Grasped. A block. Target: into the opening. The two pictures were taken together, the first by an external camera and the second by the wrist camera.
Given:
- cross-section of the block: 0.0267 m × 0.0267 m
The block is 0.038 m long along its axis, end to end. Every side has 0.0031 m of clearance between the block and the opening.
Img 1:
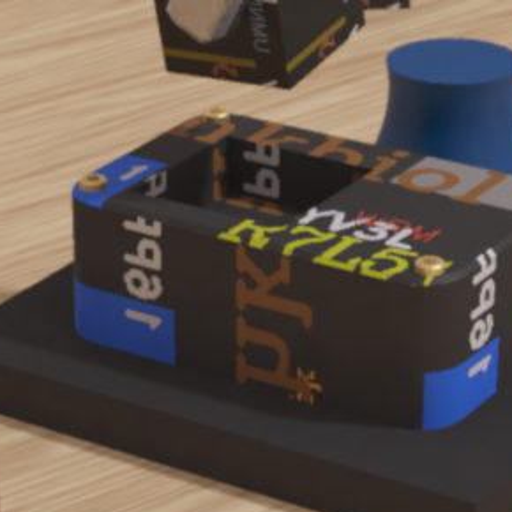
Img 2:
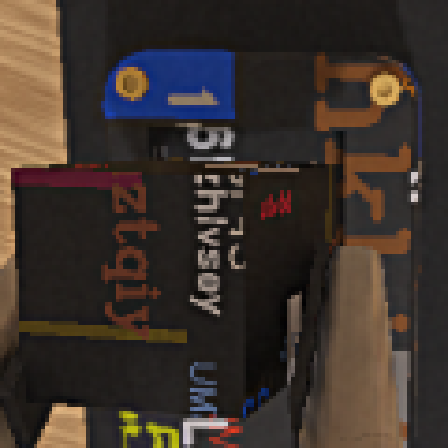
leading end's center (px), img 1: (266, 49)
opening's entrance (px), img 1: (253, 180)
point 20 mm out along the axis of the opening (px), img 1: (253, 77)
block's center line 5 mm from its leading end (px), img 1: (262, 24)
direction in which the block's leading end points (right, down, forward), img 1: [0.16, 0.82, 0.56]
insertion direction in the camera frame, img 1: [0.02, 0.88, 0.47]
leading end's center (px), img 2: (248, 252)
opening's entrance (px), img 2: (248, 225)
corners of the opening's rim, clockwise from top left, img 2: (147, 125), (345, 130), (345, 321), (156, 317)
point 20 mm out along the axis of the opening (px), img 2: (223, 247)
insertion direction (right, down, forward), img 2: [-0.01, -0.24, 0.97]
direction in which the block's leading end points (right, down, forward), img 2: [0.16, -0.17, 0.97]
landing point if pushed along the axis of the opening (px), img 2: (275, 225)
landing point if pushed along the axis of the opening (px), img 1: (265, 172)
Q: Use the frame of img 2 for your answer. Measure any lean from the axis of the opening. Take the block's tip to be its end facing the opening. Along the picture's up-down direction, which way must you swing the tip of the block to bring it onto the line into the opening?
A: Upward
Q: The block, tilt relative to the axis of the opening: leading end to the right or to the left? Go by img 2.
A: right
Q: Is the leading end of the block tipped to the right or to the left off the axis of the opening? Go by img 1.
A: right
